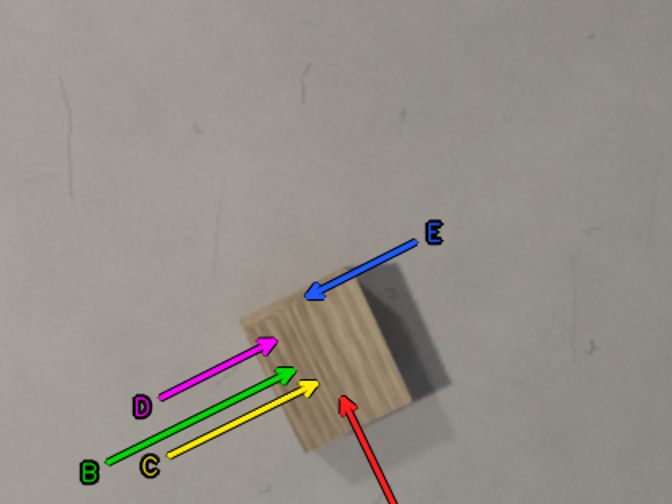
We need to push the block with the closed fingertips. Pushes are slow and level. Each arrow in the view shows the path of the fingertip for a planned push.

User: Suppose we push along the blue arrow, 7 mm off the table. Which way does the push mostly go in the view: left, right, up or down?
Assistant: left

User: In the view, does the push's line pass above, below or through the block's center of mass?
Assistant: Above it

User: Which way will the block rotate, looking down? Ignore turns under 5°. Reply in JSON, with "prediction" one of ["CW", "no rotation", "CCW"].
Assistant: {"prediction": "CCW"}
